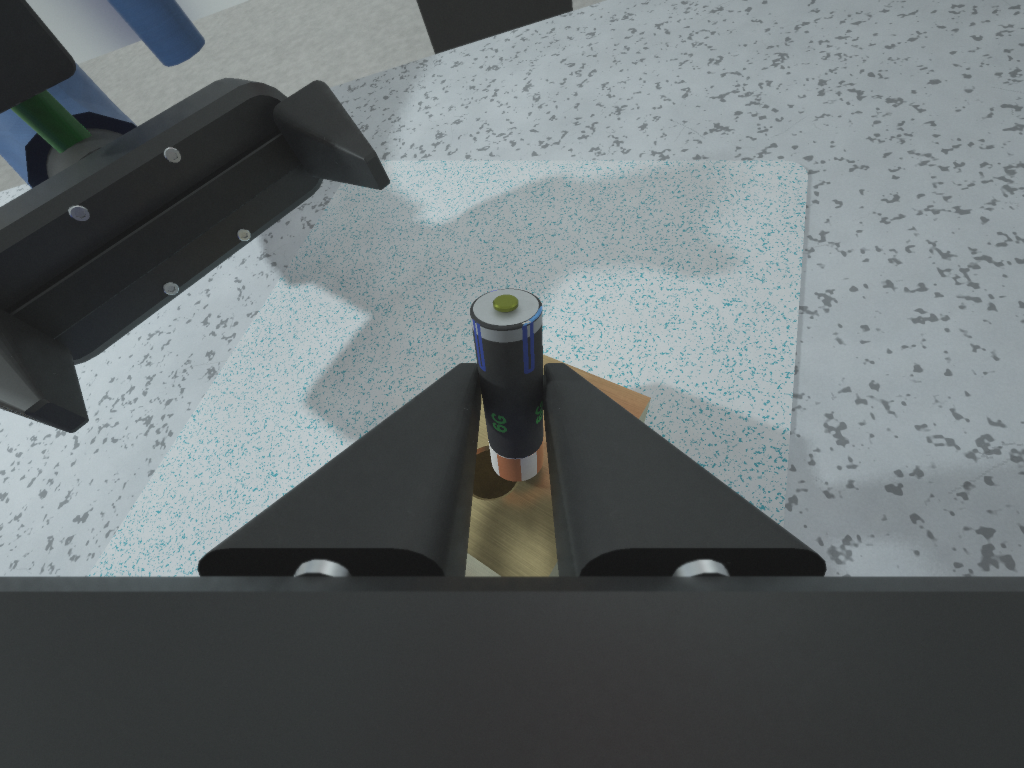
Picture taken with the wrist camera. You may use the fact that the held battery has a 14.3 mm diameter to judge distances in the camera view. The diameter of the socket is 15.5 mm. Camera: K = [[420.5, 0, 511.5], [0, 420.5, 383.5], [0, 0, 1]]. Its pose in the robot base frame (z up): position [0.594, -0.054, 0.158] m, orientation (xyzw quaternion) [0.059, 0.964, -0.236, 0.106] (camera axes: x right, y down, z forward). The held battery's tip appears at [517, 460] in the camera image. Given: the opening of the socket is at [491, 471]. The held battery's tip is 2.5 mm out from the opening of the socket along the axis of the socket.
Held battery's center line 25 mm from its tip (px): [512, 396]
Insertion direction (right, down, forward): [0.08, 0.65, 0.75]
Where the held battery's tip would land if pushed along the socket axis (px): [518, 464]
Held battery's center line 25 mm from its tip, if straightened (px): [510, 404]

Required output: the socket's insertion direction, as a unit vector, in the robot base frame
[0.16, 0.23, -0.96]

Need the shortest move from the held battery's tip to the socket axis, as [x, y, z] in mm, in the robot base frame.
[7.5, 1.4, 1.6]

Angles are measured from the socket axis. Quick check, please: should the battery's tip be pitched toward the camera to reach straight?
No

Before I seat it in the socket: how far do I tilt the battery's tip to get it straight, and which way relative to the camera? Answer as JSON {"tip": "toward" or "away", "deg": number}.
{"tip": "away", "deg": 5}

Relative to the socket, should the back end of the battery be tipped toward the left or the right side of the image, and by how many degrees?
Toward the left side, 2 degrees

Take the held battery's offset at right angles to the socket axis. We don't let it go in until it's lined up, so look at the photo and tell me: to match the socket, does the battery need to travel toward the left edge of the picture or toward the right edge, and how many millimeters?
Toward the left edge, 7.8 mm

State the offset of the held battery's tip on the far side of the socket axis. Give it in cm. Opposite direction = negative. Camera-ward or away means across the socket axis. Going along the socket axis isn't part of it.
0.04

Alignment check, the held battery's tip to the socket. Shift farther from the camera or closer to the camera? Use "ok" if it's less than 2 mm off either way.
ok
